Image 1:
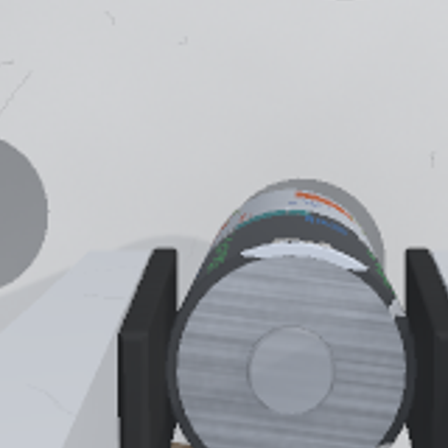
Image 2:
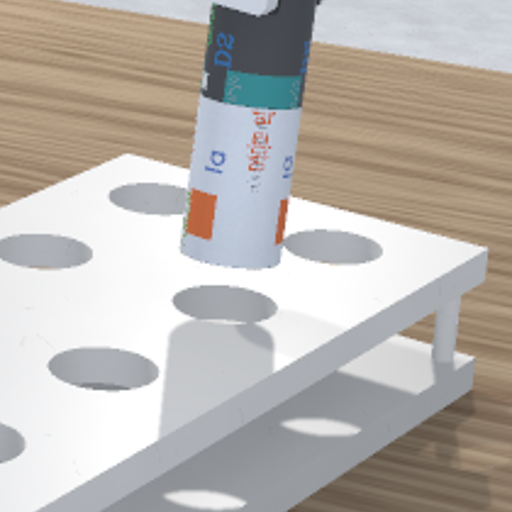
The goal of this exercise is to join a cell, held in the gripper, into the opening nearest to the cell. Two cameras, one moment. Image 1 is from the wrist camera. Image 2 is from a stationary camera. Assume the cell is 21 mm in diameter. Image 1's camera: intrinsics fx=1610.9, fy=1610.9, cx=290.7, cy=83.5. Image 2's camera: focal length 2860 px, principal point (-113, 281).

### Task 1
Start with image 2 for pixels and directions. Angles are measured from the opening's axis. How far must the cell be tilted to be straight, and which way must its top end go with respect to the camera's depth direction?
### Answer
8 degrees, top end toward the camera

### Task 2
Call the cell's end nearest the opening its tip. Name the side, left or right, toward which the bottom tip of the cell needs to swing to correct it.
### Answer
right
